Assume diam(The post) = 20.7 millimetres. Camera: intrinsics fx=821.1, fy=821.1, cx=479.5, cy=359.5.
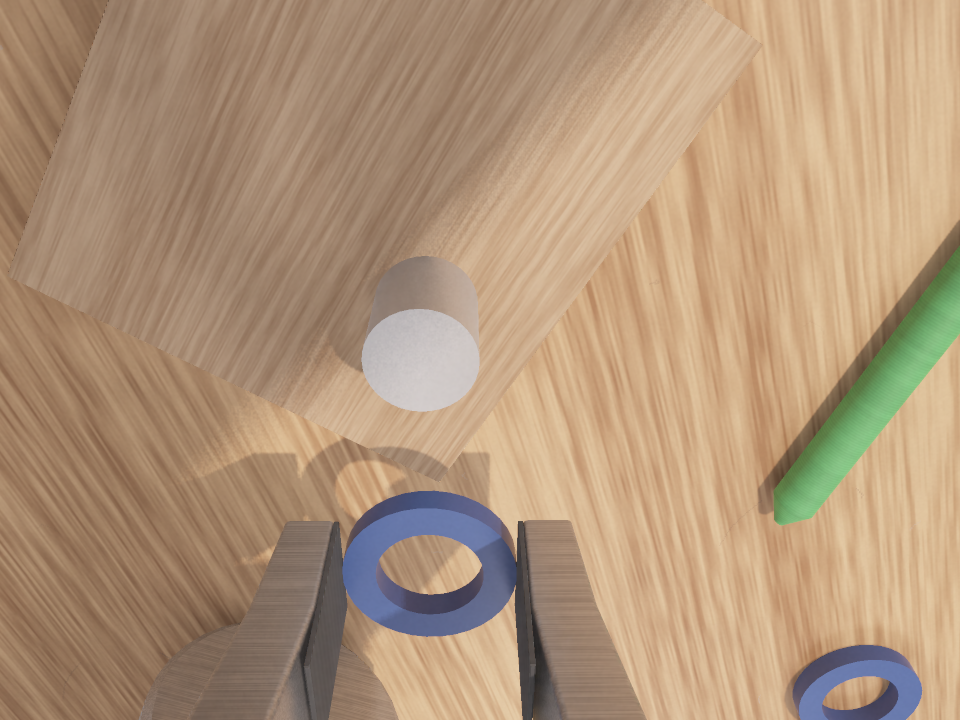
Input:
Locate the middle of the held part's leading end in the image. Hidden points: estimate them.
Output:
(431, 556)

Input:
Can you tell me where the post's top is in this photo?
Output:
(420, 362)

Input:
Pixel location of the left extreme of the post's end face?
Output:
(361, 357)

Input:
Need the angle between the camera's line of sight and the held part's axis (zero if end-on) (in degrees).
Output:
43

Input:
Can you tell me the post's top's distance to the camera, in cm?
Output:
14.4 cm

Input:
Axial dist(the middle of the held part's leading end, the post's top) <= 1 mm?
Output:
yes

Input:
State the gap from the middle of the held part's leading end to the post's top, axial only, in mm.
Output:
0

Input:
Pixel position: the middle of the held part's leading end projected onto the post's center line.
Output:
(420, 362)

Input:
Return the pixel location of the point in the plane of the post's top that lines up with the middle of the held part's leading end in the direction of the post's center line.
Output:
(431, 555)

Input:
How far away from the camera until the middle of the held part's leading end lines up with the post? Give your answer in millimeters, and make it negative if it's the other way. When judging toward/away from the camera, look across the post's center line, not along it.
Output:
-45

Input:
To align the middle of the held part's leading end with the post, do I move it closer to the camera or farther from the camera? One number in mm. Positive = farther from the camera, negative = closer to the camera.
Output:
-45

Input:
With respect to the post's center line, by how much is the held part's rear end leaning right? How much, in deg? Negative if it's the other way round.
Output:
0

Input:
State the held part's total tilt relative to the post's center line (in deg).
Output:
1
